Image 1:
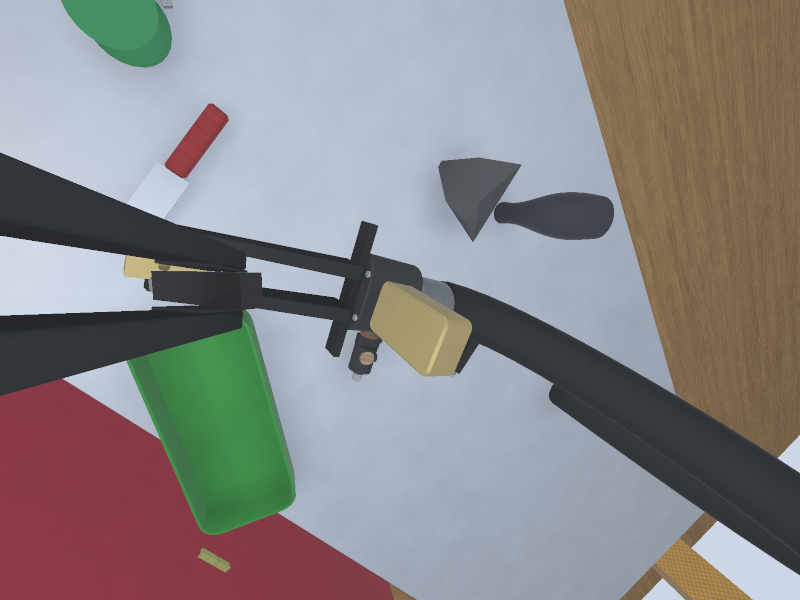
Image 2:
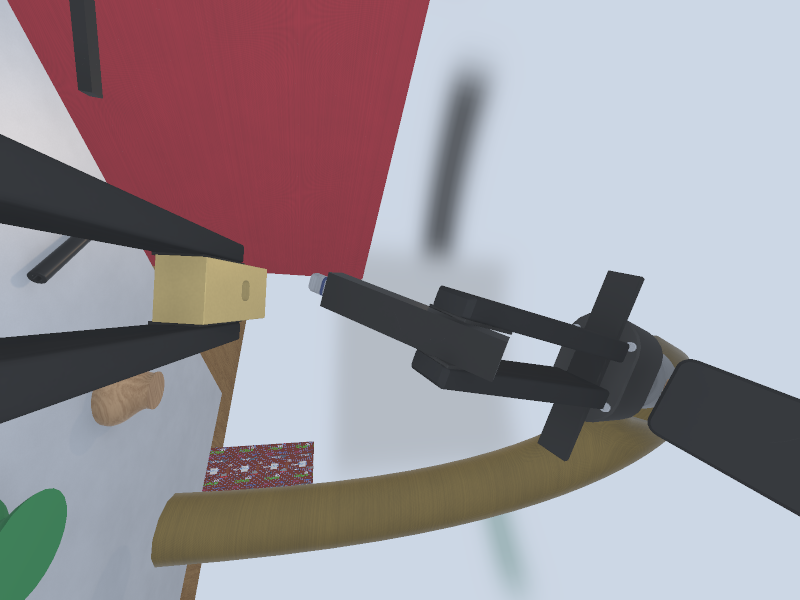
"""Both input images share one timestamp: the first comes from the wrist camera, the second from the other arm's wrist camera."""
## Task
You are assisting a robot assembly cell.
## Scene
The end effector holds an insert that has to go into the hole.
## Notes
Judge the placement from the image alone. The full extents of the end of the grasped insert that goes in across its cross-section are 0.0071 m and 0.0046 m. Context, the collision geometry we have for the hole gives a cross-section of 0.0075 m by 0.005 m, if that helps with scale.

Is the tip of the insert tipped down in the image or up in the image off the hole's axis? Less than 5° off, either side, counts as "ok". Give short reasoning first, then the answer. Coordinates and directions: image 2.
Tip at [313, 281]
50 mm back along its center line: [436, 332]
If it were straight, that would be at [449, 288]
The difference has a component of 42.9 px down in the image
At about 2.98 px/mm, that's 42.9 / 2.98 = 14.4 mm
Its back end leans asin(14.4 / 50) = 17° that way, so its tip points up in the image
Answer: Up
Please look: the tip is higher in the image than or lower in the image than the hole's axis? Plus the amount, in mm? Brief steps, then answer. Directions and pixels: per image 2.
Tip at [313, 281], hole at [245, 290]
Gap along the axis ≈ 22.6 mm
Pushed straight in, it lands at [254, 278]
Its miss has a component of 12.8 px up in the image
Scale that way ≈ 2.74 px/mm
Offset = 12.8 / 2.74 = 4.7 mm
Answer: Higher, 4.7 mm
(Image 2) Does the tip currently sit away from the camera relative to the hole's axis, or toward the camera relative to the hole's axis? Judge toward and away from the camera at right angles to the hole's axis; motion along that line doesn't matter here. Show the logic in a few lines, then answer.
Image 2: tip at [313, 281], hole at [245, 290]
Image 1: tip at [154, 284], hole at [164, 263]
Let g be the gap along the axis, d the offset away from image 2's camera, and s the offset downward in image 2
s ≈ -4.7 mm
In image 2 it looks 22.1 mm out along the axis: 0.87 g + 0.5 d + 0.01 s = 22.1
In image 1 it looks -6.7 mm across the axis (right is positive): -0.91 d + 0.41 s = -6.7
Solving: g = 22.4 mm, d = 5.2 mm
Answer: Away
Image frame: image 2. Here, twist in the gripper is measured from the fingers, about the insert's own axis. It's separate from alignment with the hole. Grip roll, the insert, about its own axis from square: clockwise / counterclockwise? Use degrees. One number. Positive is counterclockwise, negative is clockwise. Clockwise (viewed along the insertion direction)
7
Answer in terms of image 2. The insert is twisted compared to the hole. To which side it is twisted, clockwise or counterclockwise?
Counterclockwise
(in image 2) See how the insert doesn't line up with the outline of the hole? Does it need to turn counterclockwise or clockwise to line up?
clockwise
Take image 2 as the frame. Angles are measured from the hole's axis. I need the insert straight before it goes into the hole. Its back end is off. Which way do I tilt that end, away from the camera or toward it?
Away from the camera.
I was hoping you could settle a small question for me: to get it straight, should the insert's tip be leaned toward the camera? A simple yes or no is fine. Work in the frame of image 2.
Yes
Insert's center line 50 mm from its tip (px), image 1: [217, 288]
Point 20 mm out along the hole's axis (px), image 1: [169, 274]
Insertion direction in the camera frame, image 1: [-0.62, -0.33, 0.71]
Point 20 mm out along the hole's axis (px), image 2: [300, 293]
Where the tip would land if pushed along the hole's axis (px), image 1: [150, 271]
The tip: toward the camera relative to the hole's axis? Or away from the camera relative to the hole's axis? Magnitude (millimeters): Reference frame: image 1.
Away, 2.5 mm
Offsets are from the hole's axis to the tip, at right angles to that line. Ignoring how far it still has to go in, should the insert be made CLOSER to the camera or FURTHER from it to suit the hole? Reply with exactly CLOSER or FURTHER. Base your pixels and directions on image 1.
CLOSER
